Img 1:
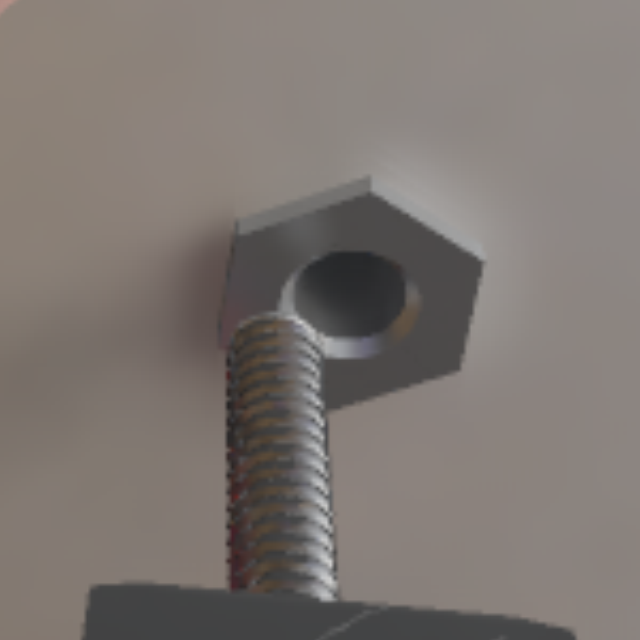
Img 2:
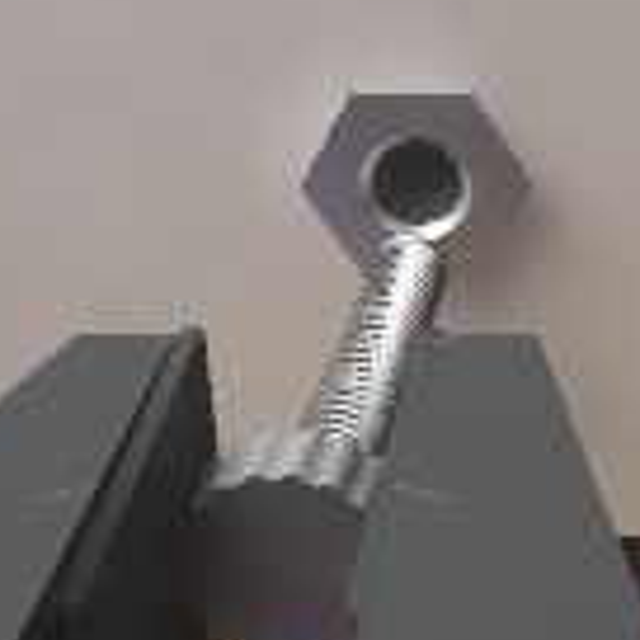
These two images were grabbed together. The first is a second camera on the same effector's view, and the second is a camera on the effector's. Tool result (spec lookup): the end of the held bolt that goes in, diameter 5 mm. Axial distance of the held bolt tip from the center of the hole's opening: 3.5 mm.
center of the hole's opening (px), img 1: (350, 304)
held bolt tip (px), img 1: (274, 347)
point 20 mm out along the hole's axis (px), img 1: (371, 636)
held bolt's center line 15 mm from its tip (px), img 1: (282, 586)
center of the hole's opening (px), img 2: (415, 188)
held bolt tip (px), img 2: (413, 267)
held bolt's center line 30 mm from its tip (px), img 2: (316, 505)
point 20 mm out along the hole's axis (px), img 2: (374, 326)
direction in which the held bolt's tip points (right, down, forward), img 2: [0.05, -0.47, 0.88]
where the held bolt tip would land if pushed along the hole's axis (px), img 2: (419, 244)
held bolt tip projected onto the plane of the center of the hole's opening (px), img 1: (273, 297)

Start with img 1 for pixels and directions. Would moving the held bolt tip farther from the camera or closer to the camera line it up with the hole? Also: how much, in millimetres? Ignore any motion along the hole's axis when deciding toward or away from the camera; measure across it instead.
farther, 0.7 mm

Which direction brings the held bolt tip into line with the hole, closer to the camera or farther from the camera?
farther

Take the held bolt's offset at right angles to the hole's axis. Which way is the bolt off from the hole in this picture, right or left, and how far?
Left, 4.0 mm

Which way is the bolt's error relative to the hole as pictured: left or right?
Left

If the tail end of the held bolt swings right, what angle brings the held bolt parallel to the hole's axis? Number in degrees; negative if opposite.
-1

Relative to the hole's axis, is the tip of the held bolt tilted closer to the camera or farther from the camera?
farther

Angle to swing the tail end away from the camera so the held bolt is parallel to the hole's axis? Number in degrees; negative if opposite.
+3
